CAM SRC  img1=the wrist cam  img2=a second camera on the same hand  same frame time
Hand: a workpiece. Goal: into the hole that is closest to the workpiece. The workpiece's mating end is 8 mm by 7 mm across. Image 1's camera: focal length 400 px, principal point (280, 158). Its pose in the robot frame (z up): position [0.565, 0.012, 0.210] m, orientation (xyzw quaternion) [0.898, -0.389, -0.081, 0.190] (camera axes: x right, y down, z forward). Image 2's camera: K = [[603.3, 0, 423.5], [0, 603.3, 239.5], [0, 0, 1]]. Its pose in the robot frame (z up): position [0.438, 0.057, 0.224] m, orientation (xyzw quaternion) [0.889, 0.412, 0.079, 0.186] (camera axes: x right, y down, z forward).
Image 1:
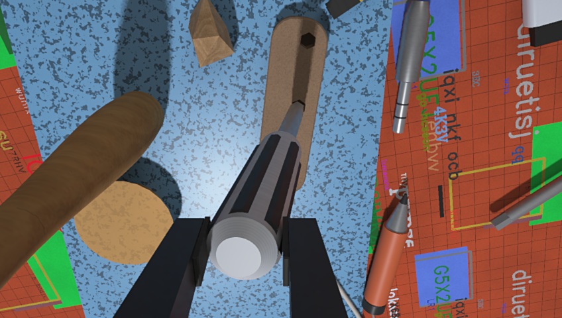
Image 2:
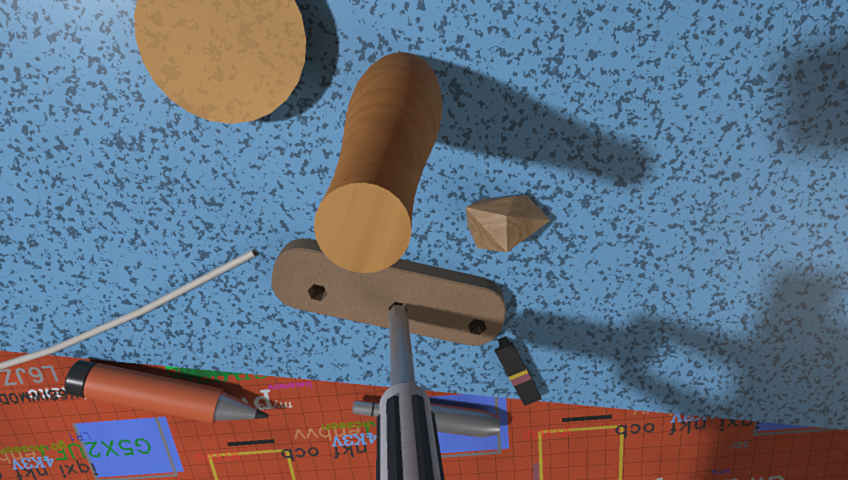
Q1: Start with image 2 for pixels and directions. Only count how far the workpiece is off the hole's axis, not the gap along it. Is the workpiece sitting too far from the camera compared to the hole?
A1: No
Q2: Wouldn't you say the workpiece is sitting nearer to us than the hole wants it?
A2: Yes
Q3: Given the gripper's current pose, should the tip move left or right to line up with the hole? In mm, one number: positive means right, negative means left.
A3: -0.1
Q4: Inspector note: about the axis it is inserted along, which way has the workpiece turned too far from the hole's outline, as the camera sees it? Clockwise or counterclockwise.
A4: counterclockwise
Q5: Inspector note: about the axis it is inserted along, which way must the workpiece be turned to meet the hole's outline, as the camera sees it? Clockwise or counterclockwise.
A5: clockwise
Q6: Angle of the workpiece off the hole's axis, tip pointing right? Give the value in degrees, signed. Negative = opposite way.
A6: -4
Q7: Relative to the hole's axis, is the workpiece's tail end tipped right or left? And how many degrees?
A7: right, 4 degrees
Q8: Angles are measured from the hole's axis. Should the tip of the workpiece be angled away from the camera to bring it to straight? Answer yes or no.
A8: no
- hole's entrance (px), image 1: (298, 107)
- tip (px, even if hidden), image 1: (297, 108)
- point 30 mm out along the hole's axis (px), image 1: (300, 125)
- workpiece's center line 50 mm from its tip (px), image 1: (286, 135)
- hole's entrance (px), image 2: (398, 310)
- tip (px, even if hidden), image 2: (398, 312)
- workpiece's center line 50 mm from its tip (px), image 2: (402, 371)
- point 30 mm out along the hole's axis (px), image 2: (393, 349)
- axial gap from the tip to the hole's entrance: 3.3 mm
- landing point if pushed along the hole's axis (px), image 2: (398, 308)
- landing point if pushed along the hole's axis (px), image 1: (296, 106)
